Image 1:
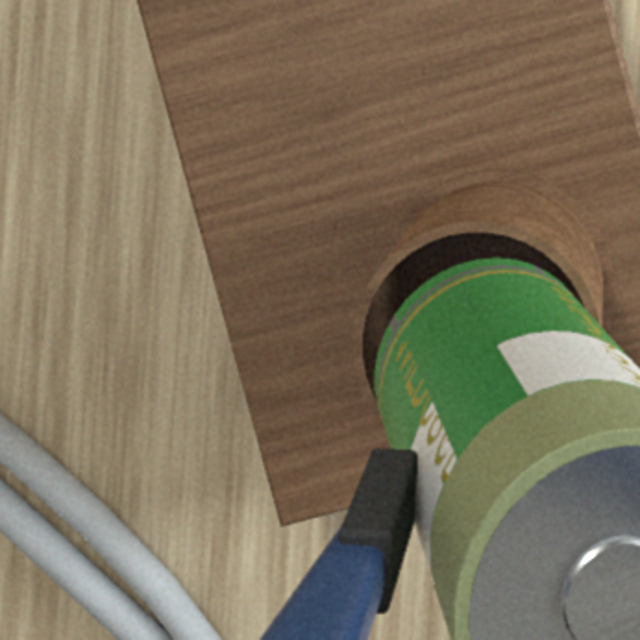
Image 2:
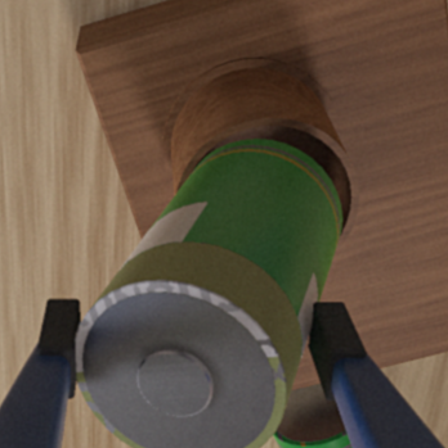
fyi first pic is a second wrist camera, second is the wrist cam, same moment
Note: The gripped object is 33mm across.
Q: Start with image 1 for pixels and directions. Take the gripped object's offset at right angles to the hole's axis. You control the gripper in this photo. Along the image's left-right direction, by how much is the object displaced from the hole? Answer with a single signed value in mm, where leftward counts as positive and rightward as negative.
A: -2 mm
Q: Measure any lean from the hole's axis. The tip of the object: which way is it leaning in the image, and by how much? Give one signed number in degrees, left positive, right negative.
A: 18°
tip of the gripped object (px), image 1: [485, 365]
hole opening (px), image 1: [476, 346]
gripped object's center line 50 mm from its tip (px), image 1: [582, 535]
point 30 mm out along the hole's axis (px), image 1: [450, 423]
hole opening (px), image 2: [267, 205]
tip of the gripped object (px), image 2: [261, 215]
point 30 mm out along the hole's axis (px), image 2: [286, 278]
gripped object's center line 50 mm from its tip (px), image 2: [196, 342]
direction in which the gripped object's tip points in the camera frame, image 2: [0.27, -0.49, 0.83]
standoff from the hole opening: 6 mm
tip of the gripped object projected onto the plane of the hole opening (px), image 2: [257, 202]
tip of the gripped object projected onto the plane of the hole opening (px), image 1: [489, 351]
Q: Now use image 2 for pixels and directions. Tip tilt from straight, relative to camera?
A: 7° away from the camera.
